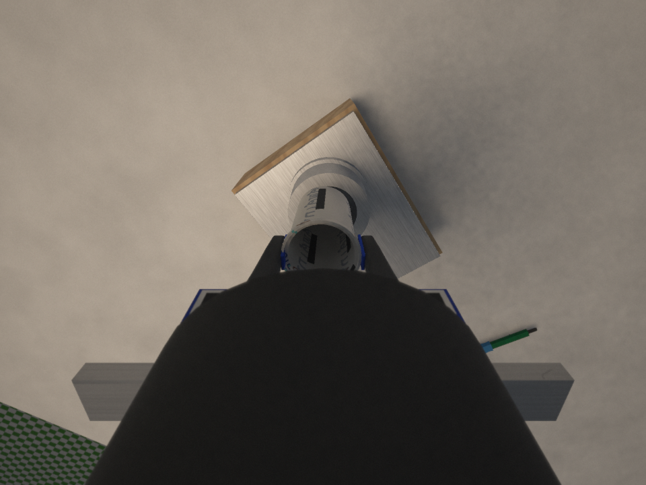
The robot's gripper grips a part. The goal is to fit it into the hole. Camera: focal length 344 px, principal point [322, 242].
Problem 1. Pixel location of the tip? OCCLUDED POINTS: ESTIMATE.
[324, 211]

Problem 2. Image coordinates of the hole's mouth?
[328, 213]

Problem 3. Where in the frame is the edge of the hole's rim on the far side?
[328, 238]

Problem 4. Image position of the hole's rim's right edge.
[356, 213]

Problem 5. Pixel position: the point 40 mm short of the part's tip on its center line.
[321, 247]

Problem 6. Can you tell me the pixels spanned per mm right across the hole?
1.9

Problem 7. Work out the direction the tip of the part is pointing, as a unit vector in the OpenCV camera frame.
[0.03, -0.45, 0.89]

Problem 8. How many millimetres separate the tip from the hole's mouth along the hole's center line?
0.4 mm

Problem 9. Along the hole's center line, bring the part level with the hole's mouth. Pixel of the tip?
[324, 211]

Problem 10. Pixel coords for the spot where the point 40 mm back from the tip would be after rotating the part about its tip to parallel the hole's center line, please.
[323, 247]

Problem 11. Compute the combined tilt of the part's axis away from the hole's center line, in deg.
1°
